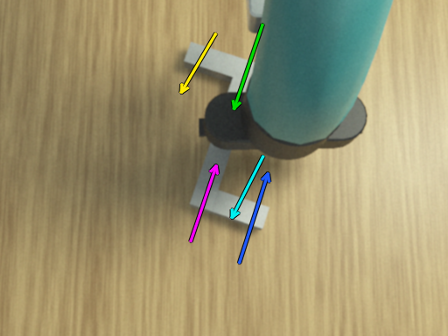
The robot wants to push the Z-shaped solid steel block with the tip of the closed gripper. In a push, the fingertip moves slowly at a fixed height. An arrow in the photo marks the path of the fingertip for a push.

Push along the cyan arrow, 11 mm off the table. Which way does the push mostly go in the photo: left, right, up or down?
down

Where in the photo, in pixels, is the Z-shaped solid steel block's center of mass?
(225, 134)

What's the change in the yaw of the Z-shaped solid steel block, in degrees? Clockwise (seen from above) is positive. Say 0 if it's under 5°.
8
